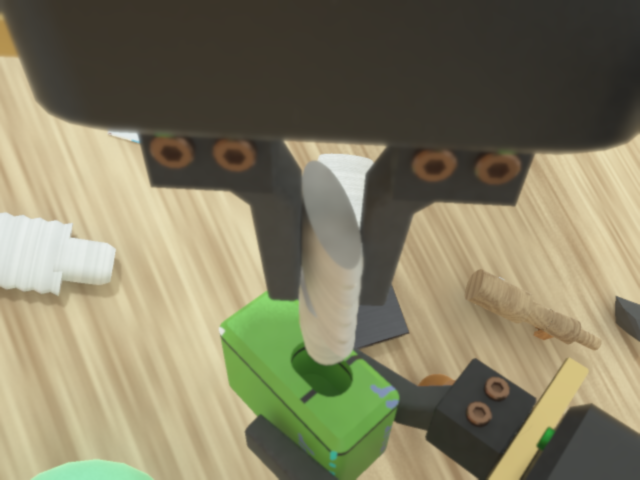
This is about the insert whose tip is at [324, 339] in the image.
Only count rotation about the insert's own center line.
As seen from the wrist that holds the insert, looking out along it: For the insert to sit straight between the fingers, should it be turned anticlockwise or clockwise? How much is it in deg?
clockwise, 17°
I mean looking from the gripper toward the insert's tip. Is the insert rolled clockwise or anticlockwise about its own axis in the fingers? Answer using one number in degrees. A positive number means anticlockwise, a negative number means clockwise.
17
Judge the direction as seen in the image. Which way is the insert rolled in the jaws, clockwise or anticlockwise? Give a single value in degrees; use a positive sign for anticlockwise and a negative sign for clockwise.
17
